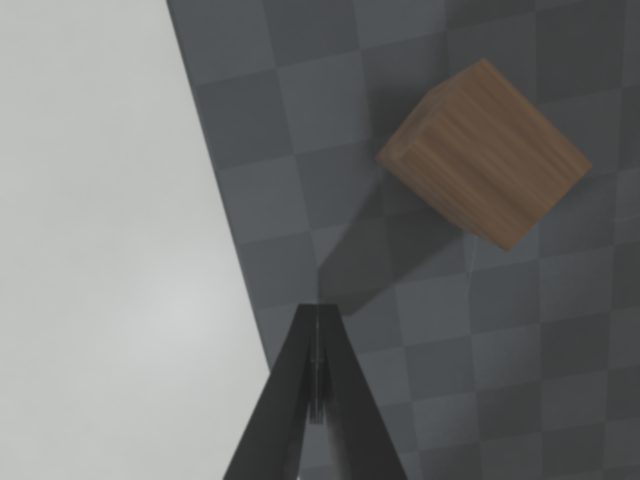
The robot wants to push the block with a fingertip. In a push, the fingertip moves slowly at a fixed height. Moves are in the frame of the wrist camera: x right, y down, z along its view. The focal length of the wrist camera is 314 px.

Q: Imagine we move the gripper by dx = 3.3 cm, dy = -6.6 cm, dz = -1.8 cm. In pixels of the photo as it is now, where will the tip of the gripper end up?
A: (424, 128)

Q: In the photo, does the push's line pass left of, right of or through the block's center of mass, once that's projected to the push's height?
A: Left of it

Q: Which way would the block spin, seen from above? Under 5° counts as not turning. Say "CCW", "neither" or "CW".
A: CW
